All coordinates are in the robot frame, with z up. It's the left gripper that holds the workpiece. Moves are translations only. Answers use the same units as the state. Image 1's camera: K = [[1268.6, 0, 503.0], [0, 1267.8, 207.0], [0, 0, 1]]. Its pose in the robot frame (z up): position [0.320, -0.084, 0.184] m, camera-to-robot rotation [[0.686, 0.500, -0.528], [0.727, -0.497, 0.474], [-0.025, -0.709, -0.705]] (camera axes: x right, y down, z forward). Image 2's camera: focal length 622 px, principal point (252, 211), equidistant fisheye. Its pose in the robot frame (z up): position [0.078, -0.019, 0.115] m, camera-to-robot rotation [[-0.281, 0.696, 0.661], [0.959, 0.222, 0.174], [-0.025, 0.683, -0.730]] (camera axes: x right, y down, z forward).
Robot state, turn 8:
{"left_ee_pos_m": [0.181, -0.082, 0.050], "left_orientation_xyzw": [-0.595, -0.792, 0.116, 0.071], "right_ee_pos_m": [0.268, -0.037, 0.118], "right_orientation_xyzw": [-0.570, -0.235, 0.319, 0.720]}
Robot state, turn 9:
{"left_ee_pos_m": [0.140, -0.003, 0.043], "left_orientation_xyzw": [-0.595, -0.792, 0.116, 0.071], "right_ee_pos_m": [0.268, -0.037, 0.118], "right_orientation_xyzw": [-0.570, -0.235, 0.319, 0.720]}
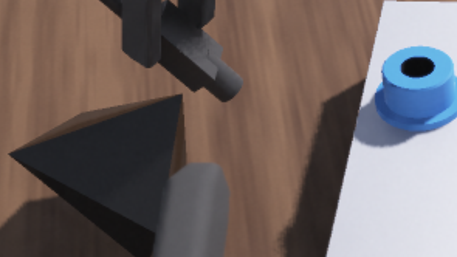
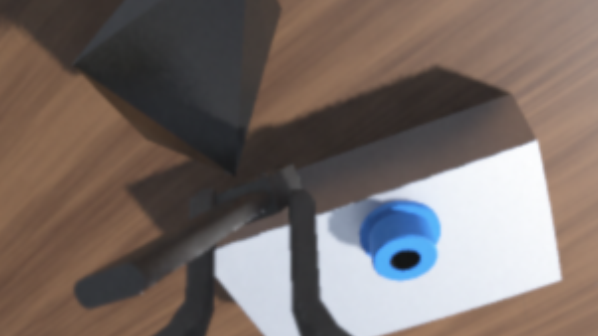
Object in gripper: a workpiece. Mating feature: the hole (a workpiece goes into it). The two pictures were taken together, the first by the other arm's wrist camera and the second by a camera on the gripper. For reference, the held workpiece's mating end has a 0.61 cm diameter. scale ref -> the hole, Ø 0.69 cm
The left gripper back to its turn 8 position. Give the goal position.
[0.181, -0.082, 0.050]
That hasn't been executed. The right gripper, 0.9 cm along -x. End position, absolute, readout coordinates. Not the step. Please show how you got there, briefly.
Now at [0.268, -0.037, 0.118]
Move by [-0.009, 0.000, 0.000]
x: 0.268 - 0.009 = 0.259
y: -0.037 + 0.000 = -0.037
z: 0.118 + 0.000 = 0.118
Answer: [0.259, -0.037, 0.118]
